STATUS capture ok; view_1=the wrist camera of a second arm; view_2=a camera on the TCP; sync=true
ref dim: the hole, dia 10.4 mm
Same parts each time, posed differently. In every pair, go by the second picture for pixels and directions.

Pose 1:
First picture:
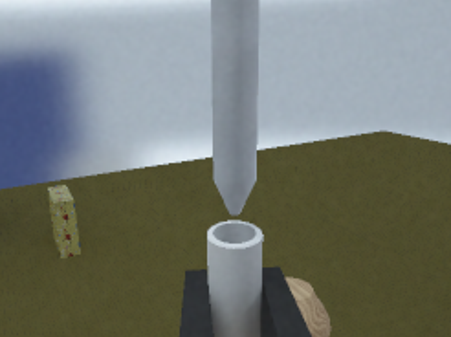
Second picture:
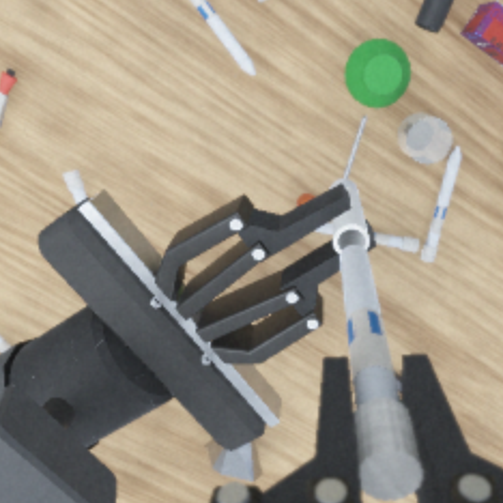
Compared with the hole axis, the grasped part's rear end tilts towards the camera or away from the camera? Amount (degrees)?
away, 0.3°
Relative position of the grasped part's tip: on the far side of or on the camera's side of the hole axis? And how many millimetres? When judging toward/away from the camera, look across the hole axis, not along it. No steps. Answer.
0 mm

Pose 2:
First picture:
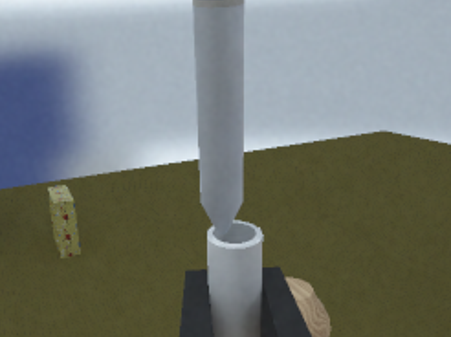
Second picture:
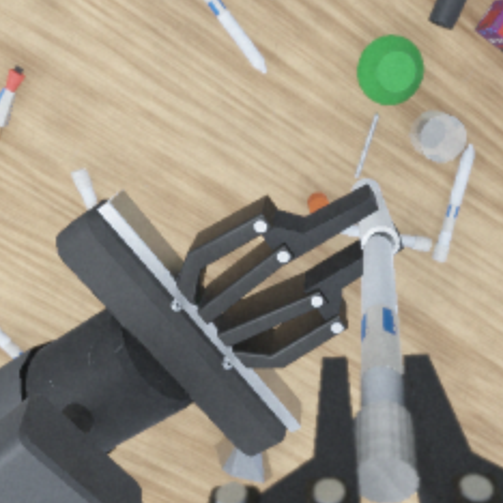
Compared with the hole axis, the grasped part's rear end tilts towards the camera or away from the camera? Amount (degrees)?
away, 1.2°
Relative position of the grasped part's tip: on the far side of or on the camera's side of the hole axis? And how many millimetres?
camera's side, 3 mm
